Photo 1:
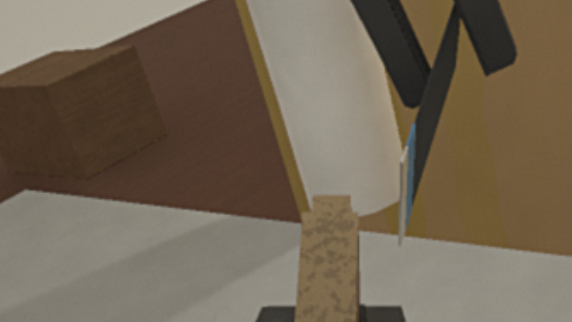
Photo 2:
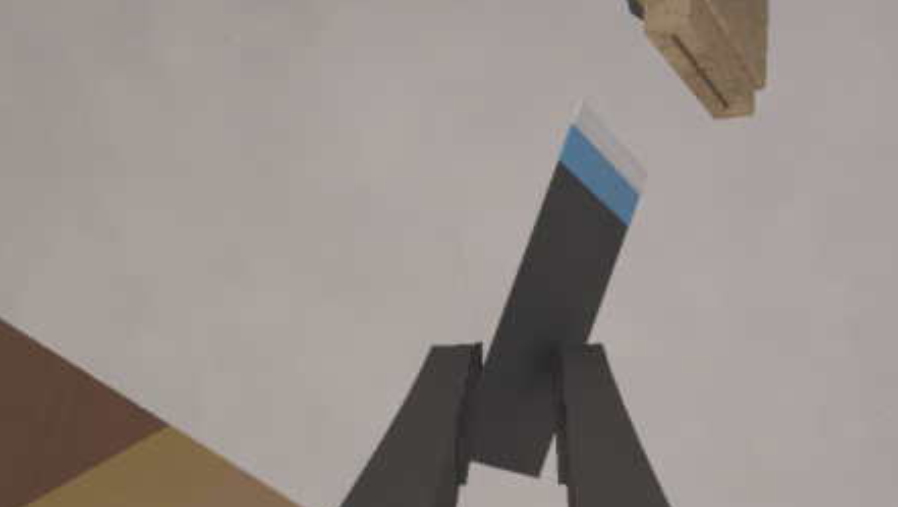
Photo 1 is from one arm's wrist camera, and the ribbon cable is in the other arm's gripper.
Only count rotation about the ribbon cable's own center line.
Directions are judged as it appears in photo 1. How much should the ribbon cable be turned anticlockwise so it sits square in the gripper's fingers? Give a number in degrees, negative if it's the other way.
28
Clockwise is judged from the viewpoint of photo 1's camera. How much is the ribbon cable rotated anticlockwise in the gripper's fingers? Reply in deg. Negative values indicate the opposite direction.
-28
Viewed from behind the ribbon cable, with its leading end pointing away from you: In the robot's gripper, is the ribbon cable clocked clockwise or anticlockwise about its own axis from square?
Anticlockwise
